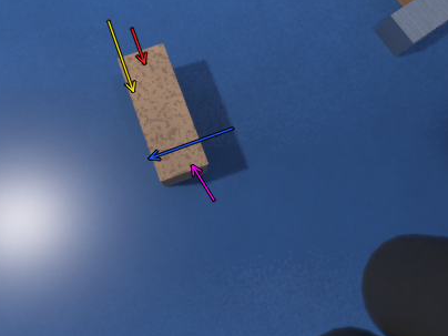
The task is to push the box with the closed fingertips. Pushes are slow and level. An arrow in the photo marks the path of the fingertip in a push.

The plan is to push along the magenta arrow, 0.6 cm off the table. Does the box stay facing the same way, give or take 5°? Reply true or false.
true
